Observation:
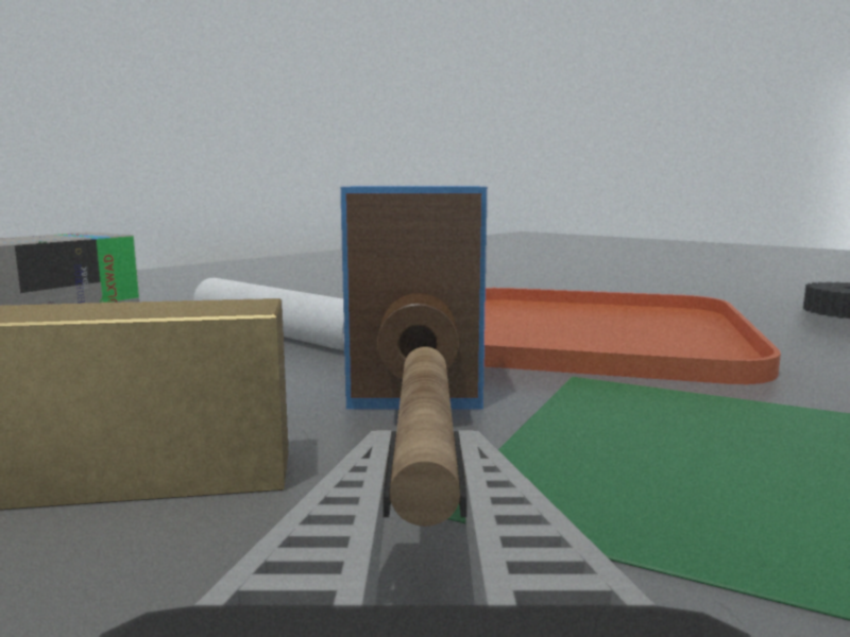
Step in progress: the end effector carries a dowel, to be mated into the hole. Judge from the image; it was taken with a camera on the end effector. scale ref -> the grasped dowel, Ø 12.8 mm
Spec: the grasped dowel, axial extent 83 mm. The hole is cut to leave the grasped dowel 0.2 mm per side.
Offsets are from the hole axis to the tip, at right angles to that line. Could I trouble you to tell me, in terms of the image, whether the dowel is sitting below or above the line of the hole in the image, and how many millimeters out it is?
Below, 1 mm
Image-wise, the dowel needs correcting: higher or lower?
Higher
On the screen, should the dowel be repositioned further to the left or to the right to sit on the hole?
It should be repositioned further to the left.
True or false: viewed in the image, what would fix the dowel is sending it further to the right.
False
